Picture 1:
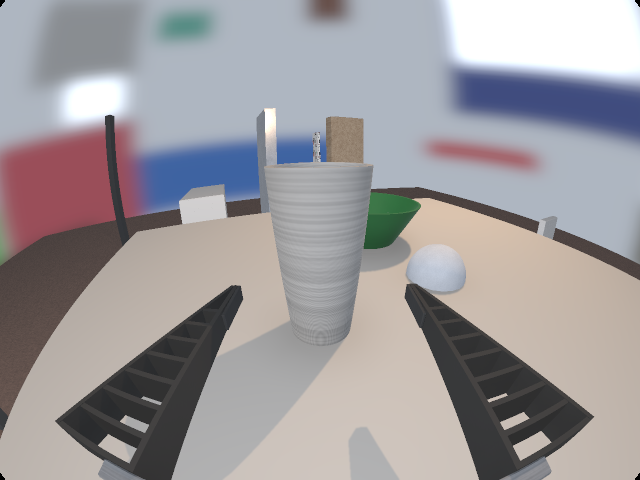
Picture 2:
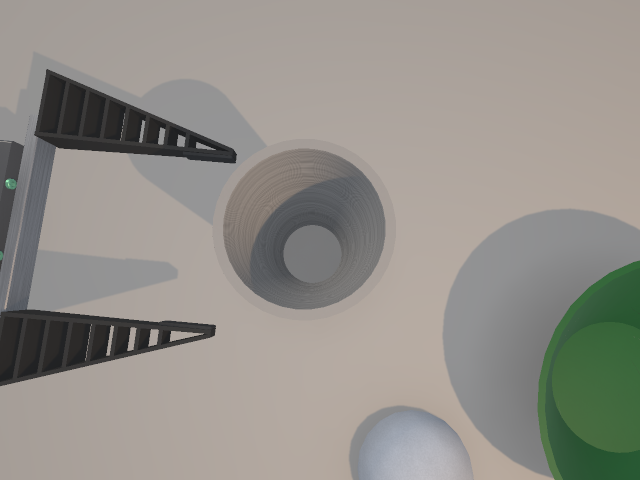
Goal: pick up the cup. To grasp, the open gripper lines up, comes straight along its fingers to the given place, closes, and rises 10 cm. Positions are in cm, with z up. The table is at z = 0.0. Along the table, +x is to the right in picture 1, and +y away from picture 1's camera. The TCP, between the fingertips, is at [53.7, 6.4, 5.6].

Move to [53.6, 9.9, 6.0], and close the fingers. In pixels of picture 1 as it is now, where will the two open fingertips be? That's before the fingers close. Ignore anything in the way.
[254, 257] and [386, 256]

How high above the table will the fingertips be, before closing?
6.0 cm

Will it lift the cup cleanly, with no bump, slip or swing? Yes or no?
Yes

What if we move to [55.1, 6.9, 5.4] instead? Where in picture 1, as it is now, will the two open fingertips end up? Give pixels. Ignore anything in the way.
[270, 290] and [425, 287]

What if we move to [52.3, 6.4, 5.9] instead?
[214, 287] and [377, 287]

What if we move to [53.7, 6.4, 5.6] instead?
[241, 292] and [404, 290]

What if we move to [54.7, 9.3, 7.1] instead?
[268, 243] and [408, 241]
